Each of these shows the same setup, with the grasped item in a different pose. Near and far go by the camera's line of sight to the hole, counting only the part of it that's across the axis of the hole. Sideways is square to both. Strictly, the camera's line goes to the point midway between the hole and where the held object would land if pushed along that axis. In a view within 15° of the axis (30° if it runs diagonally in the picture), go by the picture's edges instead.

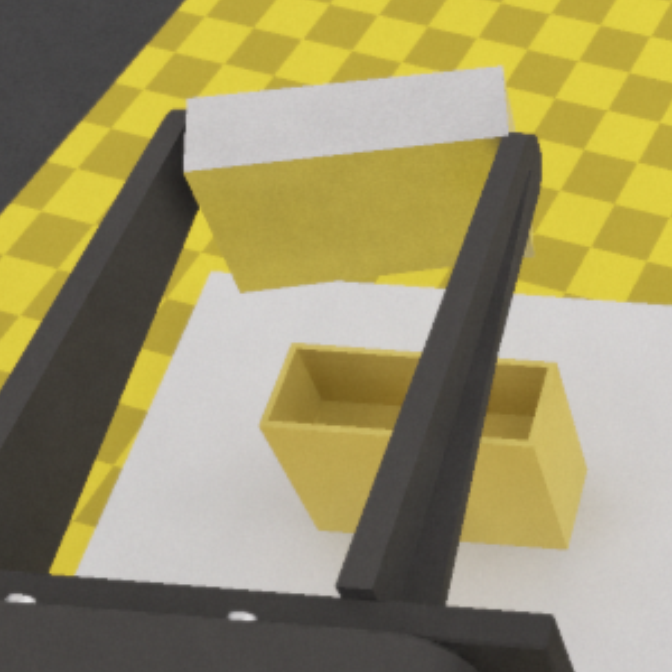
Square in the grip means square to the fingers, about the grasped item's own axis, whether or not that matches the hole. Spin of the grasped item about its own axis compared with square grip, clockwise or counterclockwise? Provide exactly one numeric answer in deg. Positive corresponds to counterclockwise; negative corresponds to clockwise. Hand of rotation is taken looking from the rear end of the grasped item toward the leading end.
+17

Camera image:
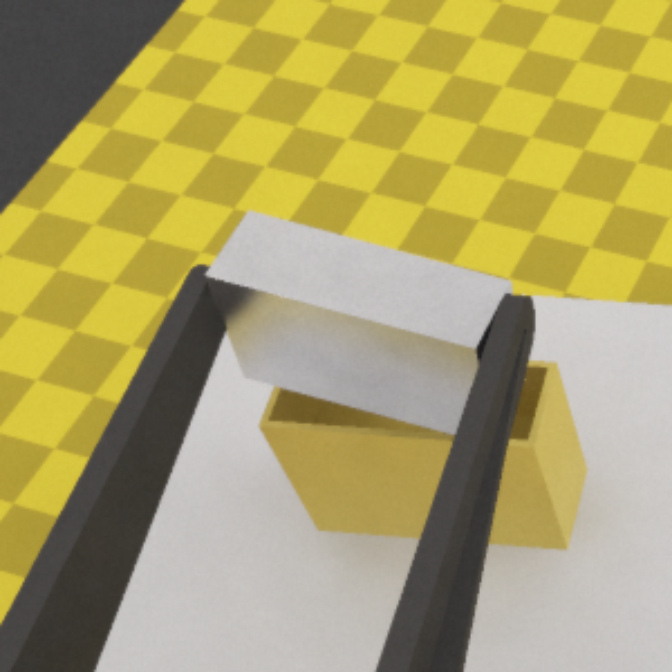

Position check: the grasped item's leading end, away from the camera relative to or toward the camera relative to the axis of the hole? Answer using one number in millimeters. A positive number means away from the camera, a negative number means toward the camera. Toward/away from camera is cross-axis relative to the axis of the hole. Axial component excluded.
-2

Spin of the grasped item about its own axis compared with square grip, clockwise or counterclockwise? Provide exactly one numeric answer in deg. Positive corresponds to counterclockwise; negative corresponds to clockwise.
-9

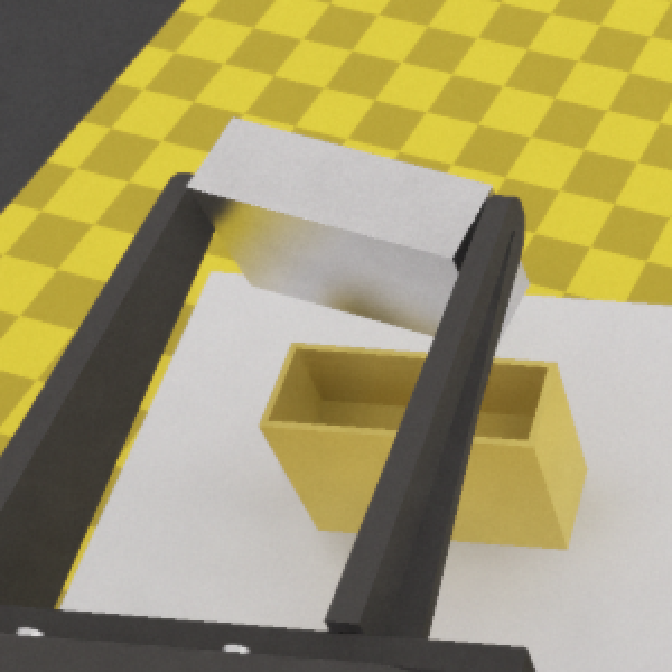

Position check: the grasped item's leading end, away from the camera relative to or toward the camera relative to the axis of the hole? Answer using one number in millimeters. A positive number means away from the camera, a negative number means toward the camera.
+7

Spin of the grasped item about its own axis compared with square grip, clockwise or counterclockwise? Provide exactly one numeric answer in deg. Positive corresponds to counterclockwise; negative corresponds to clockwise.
-12

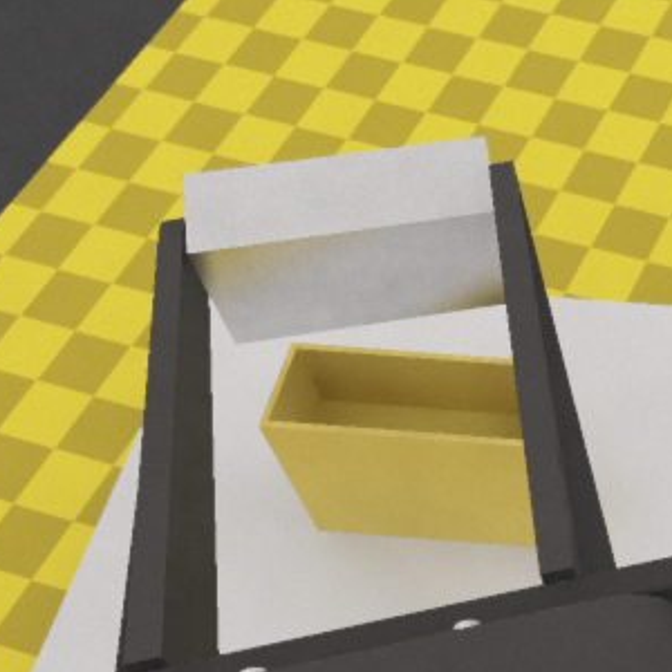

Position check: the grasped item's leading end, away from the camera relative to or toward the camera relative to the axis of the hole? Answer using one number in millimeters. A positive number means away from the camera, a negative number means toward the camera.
+6

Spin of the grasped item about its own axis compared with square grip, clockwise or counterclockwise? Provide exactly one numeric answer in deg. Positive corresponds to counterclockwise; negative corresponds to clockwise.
0
